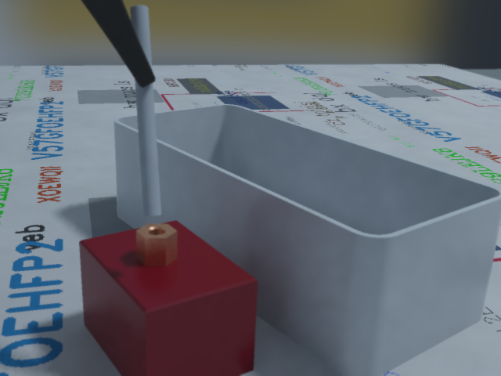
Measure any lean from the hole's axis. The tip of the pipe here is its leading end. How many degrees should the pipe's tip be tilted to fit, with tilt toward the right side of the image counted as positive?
-3°
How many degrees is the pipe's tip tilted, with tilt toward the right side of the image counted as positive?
3°
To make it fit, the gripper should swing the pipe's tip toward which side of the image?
Left
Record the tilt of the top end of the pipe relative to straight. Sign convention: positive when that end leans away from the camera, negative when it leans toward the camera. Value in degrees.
20°
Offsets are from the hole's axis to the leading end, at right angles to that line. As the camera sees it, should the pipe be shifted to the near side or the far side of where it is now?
the far side
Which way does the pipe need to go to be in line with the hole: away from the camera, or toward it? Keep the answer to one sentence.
It needs to go away from the camera.
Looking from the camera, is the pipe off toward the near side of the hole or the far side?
Near side
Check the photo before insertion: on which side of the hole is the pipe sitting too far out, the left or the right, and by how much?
The left, 1.4 mm
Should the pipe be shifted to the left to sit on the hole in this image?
No
